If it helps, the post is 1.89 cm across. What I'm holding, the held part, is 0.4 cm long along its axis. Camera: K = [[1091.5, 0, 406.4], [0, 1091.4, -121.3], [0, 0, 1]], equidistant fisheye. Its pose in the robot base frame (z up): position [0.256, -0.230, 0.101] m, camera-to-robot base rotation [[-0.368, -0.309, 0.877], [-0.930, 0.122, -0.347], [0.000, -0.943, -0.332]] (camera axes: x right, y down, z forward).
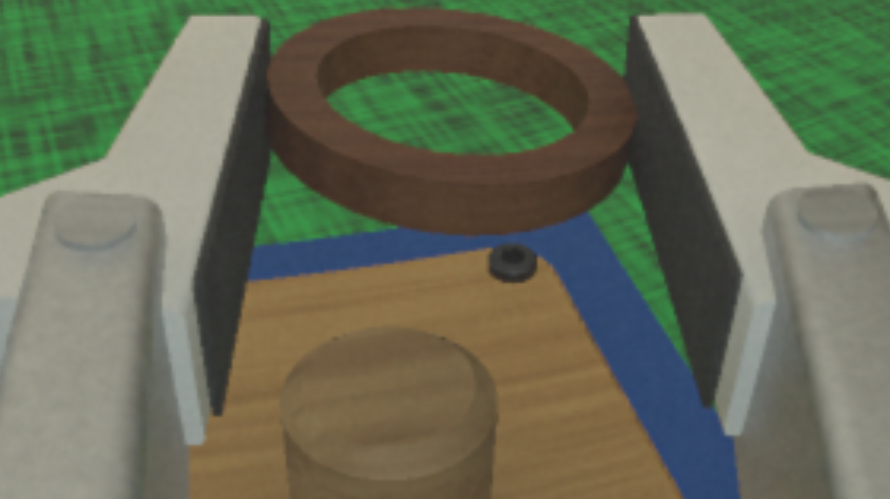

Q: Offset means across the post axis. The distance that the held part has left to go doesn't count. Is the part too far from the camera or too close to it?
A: Too far from the camera, by 6 mm.

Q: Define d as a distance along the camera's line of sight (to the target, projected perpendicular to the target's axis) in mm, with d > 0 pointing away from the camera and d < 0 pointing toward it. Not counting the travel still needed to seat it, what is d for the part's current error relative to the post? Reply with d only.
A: 6

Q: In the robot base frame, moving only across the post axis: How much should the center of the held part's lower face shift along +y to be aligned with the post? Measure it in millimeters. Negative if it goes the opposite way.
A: 6

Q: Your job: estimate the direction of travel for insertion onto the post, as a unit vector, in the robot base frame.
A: [0.00, 0.00, -1.00]

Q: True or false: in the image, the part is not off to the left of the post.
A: True

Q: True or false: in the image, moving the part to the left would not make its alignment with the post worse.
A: True

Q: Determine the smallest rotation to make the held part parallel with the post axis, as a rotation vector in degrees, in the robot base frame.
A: [-6, 0, 0]

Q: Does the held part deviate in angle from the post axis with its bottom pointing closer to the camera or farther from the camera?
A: closer

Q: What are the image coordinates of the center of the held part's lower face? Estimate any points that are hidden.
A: (447, 132)

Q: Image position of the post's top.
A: (388, 383)

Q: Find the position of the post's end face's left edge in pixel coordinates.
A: (302, 381)

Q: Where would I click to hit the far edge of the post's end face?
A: (390, 326)

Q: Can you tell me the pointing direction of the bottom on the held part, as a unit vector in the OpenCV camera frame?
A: [-0.10, 0.95, 0.29]

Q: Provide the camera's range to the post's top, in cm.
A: 9.7 cm

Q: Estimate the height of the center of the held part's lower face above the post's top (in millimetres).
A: 23 mm

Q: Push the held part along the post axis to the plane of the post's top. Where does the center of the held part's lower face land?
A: (442, 340)

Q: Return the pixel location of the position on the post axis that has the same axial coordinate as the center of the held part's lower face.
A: (385, 172)
